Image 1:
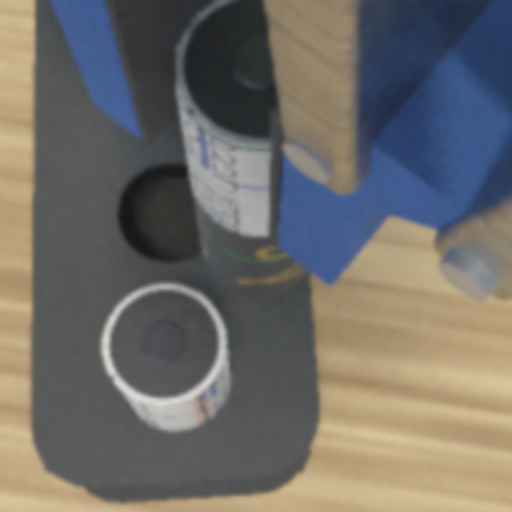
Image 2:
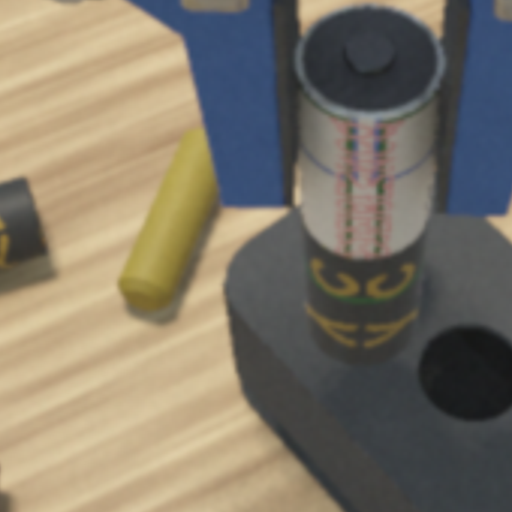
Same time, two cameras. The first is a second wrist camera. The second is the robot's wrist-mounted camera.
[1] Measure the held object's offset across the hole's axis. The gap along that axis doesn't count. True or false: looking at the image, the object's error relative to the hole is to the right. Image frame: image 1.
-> True
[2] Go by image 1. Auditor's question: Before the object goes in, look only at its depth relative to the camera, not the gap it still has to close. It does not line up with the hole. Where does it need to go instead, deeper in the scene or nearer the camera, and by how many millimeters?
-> Deeper in the scene, 13.7 mm
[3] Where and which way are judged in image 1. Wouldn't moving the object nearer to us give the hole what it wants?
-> No
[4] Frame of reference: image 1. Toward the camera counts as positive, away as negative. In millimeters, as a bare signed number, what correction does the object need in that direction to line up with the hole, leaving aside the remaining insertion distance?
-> -13.7
